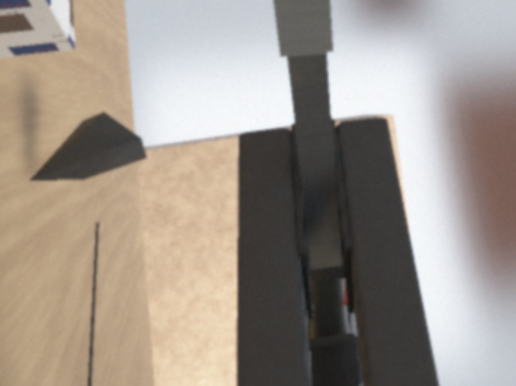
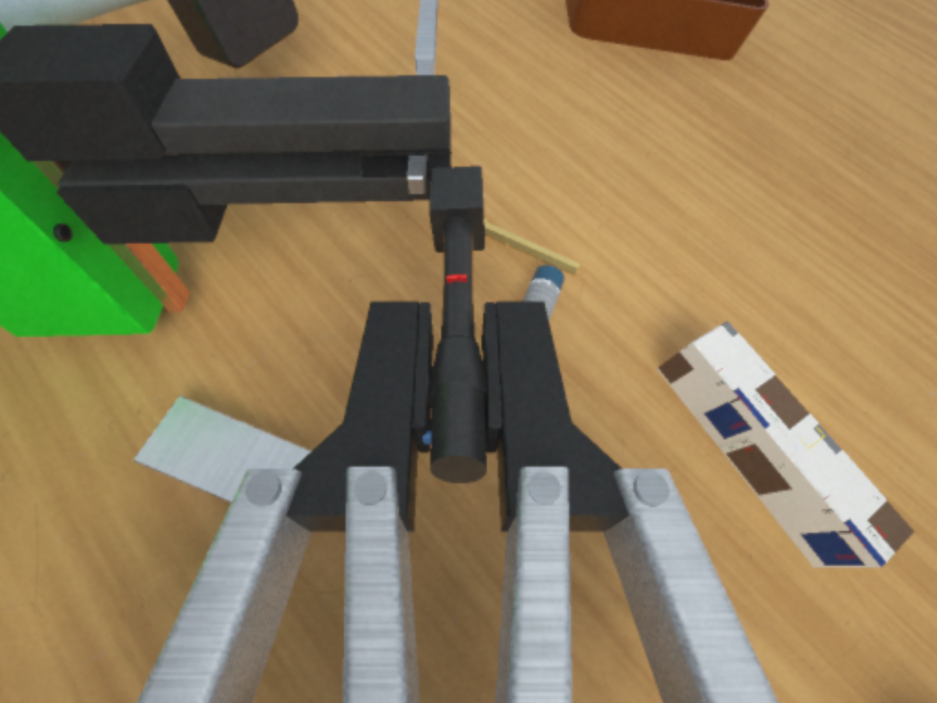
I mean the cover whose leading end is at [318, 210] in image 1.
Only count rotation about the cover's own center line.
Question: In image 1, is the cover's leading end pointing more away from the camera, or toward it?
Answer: Toward
